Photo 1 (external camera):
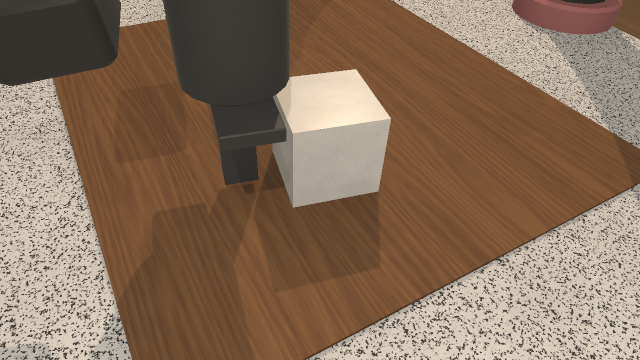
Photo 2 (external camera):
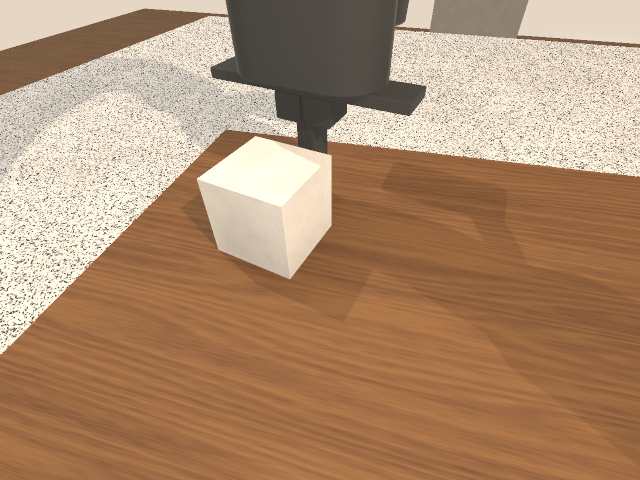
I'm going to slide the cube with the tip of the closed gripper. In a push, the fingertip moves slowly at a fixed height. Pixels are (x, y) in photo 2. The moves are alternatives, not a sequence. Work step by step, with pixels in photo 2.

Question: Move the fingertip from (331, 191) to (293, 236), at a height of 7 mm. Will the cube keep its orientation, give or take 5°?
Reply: Center of mass: (272, 205)
Looking along the push, its line passes 13 mm left of the center of mass.
Pushing on the left turns it clockwise.
Answer: No

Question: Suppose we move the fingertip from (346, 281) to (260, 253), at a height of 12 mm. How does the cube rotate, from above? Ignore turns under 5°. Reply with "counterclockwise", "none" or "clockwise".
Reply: Center of mass: (272, 205)
Looking along the push, its line passes 24 mm left of the center of mass.
Pushing on the left turns it clockwise.
Answer: clockwise
